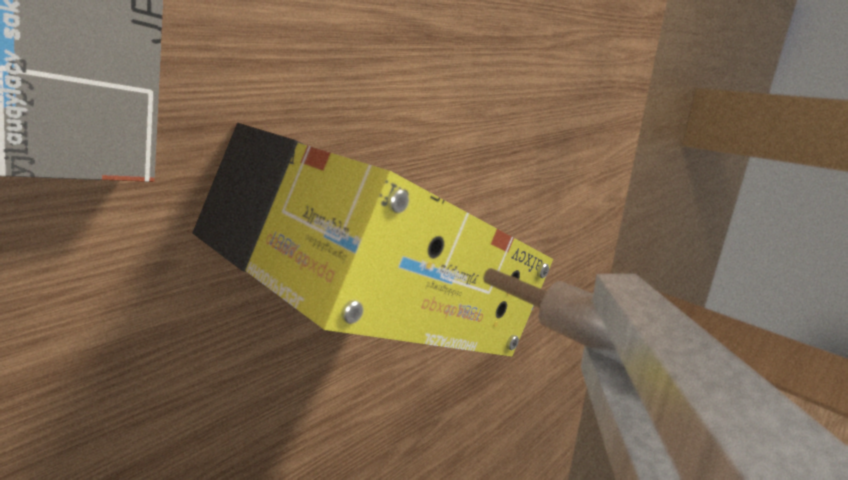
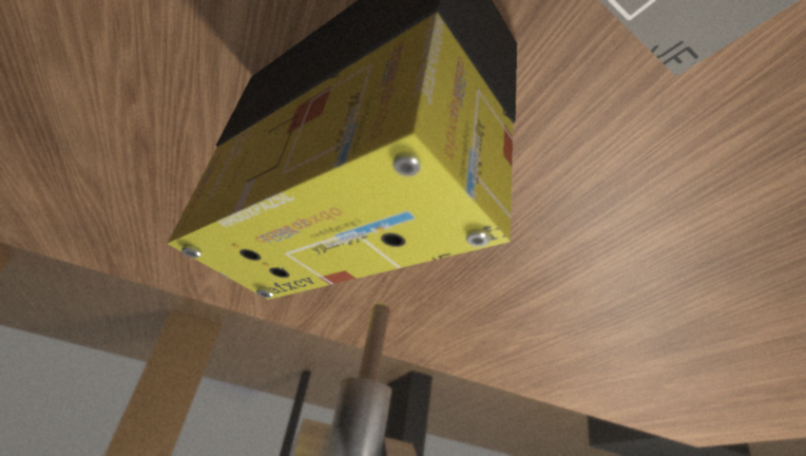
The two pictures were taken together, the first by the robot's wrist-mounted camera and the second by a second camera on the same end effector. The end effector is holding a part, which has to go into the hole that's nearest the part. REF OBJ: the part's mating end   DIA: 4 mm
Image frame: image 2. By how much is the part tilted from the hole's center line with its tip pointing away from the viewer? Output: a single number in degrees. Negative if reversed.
0.0
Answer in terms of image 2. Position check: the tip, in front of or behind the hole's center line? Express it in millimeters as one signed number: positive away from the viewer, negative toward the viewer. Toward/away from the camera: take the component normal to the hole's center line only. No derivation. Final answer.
-2.0
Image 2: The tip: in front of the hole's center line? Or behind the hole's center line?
in front
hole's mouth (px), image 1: (436, 247)
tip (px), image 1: (486, 274)
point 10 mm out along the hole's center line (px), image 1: (464, 259)
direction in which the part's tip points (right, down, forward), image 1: [-0.69, -0.30, 0.66]
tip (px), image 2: (381, 305)
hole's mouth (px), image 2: (393, 240)
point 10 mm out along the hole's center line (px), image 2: (386, 274)
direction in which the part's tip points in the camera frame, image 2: [0.16, -0.82, 0.55]
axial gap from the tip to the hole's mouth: 19.0 mm
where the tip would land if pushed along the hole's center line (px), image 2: (395, 235)
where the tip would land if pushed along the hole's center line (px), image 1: (430, 250)
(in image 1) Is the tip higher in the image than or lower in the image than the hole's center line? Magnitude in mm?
lower, 1.3 mm
